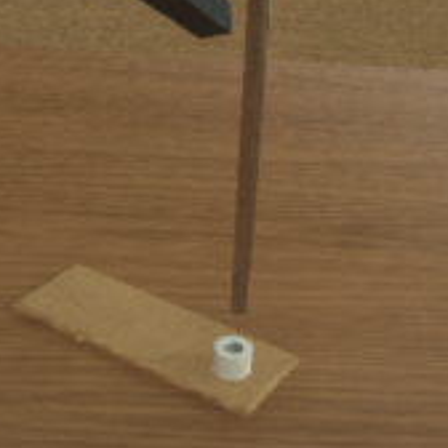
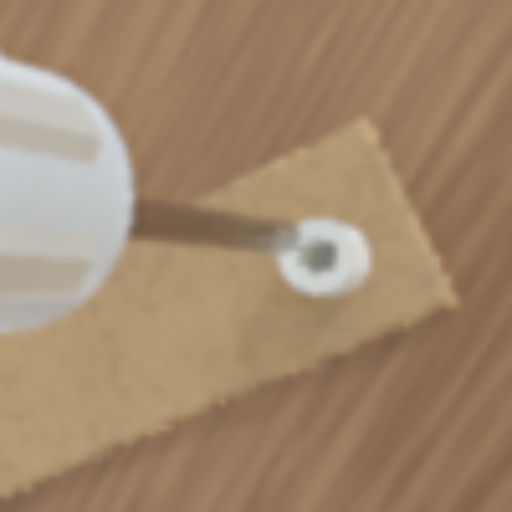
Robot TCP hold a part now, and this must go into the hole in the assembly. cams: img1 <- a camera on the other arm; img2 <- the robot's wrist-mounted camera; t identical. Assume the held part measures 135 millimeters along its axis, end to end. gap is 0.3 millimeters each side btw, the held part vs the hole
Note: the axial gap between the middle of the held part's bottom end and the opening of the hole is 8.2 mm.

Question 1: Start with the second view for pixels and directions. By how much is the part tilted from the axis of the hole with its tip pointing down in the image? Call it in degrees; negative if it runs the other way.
-3
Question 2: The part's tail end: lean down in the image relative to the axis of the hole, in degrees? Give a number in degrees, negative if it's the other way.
3
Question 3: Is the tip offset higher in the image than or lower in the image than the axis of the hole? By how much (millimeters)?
0.7 mm higher
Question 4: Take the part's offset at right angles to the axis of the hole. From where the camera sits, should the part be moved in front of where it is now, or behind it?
in front
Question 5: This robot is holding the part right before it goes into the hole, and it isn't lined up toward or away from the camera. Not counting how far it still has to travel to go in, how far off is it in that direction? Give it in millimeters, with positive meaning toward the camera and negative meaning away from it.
-1.4 mm
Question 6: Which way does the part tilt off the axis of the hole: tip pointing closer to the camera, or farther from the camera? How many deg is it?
2 degrees farther
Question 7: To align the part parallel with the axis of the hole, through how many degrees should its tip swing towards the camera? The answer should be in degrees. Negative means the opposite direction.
2
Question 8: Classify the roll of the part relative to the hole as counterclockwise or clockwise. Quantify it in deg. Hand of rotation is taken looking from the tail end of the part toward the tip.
Can't tell exactly from this view: probably between 13 degrees clockwise and 21 degrees counterclockwise. I'd look again from closer, or from another side.
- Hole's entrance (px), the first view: (233, 347)
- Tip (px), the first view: (238, 310)
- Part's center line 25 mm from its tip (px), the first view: (245, 202)
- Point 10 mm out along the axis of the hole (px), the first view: (238, 307)
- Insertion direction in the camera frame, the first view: [-0.06, 0.81, 0.58]
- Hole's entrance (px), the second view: (317, 255)
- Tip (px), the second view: (285, 238)
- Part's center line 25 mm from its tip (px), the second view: (214, 228)
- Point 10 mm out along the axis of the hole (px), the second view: (291, 247)
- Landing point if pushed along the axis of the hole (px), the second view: (307, 245)
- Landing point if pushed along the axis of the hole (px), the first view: (235, 343)
